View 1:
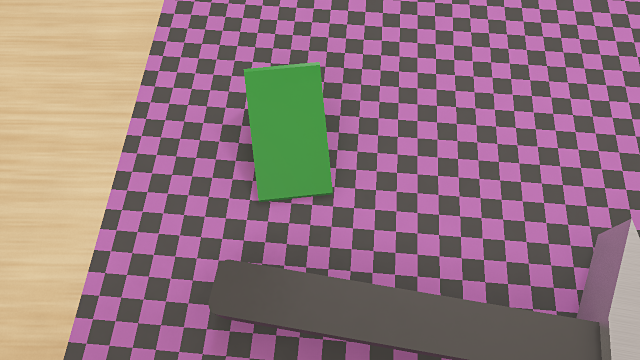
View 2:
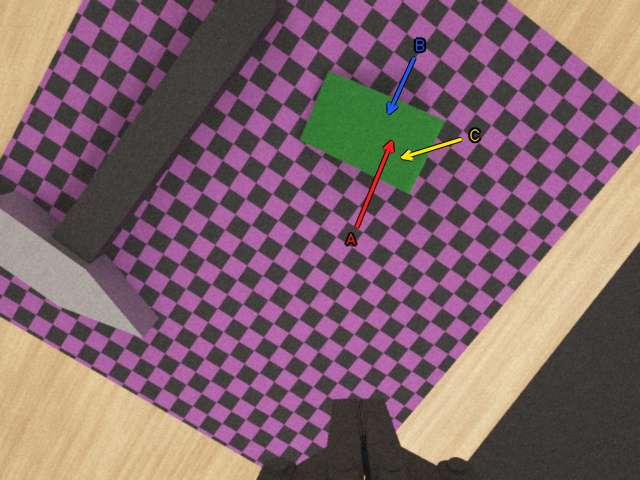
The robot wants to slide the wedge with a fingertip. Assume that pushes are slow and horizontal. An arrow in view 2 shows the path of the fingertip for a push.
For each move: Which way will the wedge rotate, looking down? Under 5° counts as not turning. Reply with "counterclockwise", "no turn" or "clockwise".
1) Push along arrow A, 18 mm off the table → counterclockwise
